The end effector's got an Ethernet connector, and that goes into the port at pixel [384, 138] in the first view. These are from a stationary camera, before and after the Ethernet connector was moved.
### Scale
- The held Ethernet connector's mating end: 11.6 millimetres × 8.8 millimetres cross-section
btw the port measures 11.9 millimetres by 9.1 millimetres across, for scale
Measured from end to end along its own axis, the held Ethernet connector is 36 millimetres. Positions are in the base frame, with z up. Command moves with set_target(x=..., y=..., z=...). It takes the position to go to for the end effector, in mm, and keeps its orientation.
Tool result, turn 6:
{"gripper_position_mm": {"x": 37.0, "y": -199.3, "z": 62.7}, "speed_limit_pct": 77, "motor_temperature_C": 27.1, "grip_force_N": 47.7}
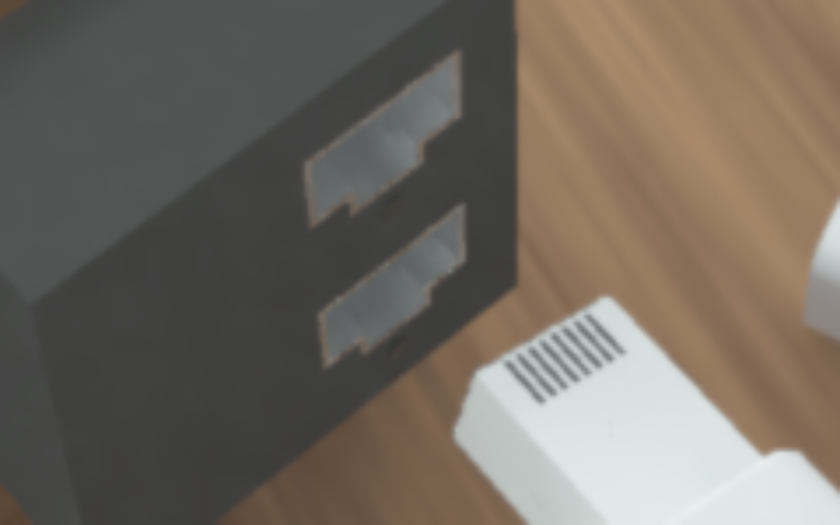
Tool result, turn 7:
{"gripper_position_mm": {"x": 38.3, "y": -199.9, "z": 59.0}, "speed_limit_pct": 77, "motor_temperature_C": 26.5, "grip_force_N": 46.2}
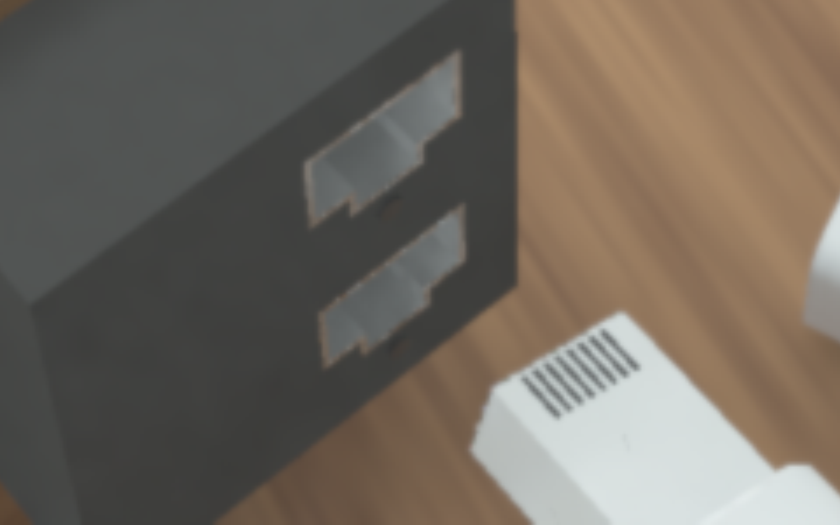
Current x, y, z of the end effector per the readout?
{"x": 38.3, "y": -199.9, "z": 59.0}
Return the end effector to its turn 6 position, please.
set_target(x=37.0, y=-199.3, z=62.7)
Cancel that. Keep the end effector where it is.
set_target(x=38.3, y=-199.9, z=59.0)
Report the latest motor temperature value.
26.5 C
